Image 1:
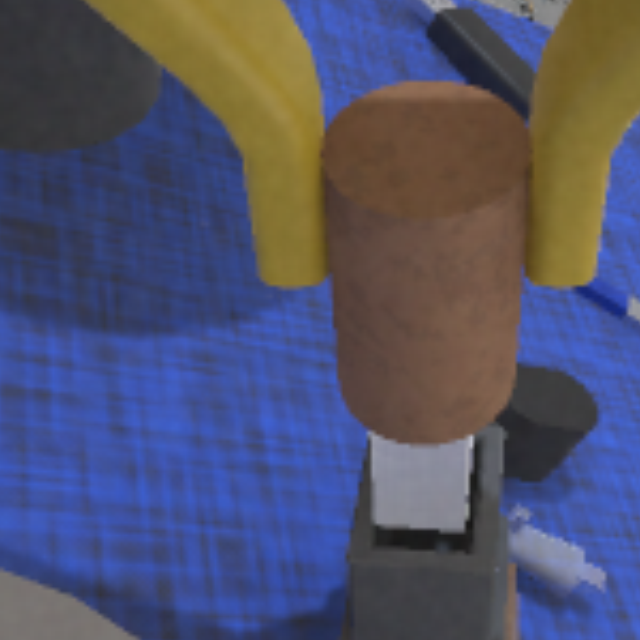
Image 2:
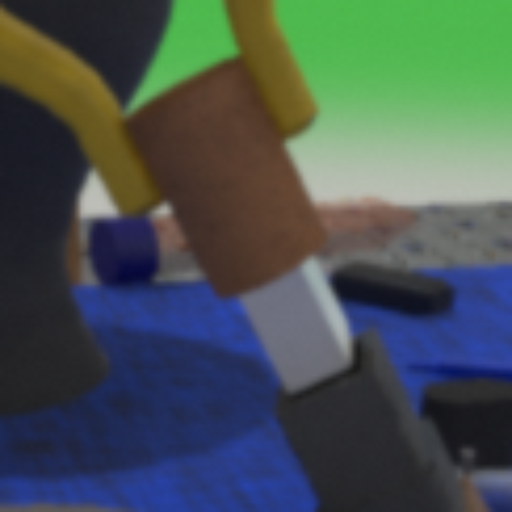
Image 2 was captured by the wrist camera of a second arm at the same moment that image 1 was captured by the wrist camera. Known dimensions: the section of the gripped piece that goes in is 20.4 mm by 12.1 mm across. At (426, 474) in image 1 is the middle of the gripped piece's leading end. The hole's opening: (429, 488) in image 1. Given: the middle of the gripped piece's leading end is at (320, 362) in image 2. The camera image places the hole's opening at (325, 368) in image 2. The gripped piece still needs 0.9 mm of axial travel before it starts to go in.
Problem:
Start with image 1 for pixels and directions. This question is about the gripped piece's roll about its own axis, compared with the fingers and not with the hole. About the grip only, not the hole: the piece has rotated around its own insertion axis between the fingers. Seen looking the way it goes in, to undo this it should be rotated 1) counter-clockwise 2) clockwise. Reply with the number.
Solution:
1
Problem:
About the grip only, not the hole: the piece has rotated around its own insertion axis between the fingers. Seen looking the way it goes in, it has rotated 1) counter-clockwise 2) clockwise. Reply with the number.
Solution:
2
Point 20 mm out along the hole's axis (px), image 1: (430, 380)
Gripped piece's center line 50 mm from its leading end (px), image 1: (426, 171)
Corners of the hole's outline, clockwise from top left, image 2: (295, 366), (358, 337), (358, 370), (290, 401)
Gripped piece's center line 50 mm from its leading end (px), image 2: (191, 106)
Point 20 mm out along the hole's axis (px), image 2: (276, 268)
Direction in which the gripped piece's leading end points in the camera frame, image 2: [0.45, 0.80, 0.39]
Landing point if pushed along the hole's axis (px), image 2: (323, 366)
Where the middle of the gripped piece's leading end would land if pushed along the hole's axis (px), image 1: (426, 479)
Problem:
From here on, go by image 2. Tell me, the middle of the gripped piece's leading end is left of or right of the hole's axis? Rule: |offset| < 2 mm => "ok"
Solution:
ok
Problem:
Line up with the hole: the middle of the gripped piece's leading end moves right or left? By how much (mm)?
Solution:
Right, 0.3 mm
